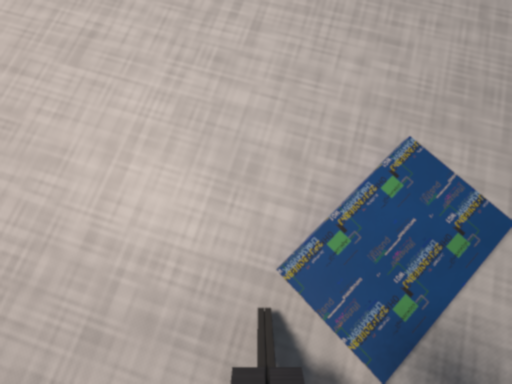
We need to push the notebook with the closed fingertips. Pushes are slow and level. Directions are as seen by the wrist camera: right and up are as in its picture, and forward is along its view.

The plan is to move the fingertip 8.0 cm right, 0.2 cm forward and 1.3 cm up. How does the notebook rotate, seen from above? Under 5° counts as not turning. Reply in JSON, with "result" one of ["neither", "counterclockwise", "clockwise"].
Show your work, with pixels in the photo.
The push goes from (264, 323) to (388, 301).
In the photo, it goes mostly right.
The center of mass is at (393, 246).
The push's line passes below the center of mass.
Pushing right, below the center of mass, turns it counterclockwise.
Answer: {"result": "counterclockwise"}

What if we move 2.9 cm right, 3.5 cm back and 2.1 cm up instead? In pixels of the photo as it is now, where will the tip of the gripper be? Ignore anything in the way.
(326, 319)

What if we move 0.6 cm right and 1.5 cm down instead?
(273, 346)
